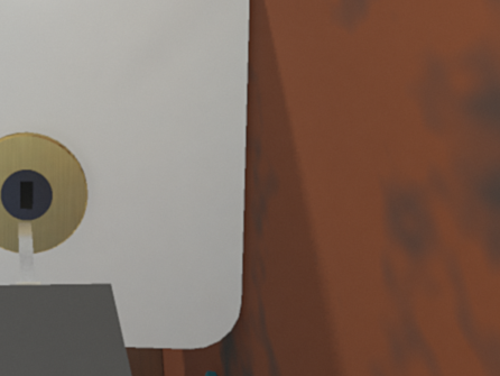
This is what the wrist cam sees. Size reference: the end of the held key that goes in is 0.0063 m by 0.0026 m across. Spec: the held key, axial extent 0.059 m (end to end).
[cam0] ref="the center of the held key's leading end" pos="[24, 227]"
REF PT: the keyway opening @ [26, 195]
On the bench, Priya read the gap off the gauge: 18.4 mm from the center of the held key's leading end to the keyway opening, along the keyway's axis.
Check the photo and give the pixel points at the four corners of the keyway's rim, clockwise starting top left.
[20, 180], [32, 181], [32, 209], [20, 208]

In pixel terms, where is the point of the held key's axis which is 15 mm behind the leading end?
[27, 273]

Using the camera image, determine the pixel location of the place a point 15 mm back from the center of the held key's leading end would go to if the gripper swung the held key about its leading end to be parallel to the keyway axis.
[23, 267]

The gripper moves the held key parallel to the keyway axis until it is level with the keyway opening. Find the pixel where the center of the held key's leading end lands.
[25, 188]

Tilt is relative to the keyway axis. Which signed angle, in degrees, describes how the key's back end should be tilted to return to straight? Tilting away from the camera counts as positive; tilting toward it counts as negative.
-4.1°

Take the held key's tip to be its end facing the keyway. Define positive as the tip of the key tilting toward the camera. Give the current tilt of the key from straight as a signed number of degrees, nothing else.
4.1

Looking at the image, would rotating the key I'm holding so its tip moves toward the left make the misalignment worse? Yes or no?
Yes

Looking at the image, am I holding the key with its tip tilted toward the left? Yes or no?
Yes

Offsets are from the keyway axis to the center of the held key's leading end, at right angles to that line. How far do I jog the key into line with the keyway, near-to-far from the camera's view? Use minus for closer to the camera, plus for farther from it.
+1.5 mm

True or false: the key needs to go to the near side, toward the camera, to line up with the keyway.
False
